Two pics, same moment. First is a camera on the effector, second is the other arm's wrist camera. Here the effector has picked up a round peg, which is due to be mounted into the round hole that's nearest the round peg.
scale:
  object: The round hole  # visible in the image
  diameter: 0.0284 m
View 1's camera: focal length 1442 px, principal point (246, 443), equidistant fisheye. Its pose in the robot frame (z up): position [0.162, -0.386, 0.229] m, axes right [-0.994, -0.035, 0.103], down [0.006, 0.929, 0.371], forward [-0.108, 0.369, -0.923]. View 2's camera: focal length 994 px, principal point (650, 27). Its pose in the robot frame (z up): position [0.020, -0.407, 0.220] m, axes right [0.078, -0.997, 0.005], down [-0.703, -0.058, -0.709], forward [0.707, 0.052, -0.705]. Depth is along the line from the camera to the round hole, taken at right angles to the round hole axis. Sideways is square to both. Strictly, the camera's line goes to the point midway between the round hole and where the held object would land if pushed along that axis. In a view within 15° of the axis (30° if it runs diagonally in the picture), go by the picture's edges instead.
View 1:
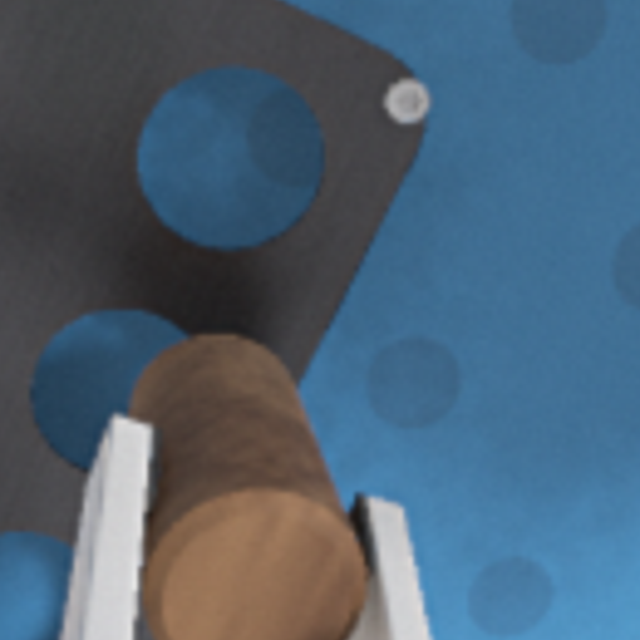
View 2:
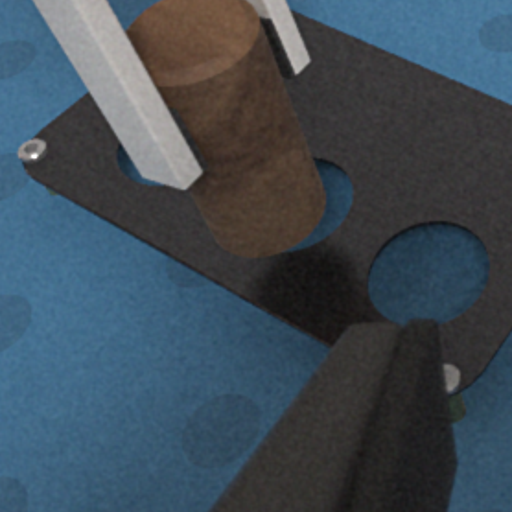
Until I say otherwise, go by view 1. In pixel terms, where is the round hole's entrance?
(120, 395)
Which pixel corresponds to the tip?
(213, 410)
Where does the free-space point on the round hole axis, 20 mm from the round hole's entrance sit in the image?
(123, 442)
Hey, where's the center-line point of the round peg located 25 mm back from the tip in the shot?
(228, 477)
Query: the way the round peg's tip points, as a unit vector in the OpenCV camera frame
[-0.10, -0.37, 0.92]
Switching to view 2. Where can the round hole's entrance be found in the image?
(294, 202)
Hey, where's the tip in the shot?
(271, 214)
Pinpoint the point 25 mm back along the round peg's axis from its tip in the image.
(239, 145)
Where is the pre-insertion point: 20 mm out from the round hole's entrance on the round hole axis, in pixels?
(273, 152)
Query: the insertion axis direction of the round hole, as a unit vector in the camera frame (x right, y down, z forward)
[0.00, 0.71, 0.70]
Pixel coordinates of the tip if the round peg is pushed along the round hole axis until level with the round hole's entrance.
(287, 250)
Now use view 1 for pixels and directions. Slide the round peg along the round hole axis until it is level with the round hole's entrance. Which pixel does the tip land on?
(205, 378)
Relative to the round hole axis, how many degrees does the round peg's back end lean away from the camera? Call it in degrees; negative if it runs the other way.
0
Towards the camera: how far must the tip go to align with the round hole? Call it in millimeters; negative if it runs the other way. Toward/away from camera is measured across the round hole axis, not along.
-0.8
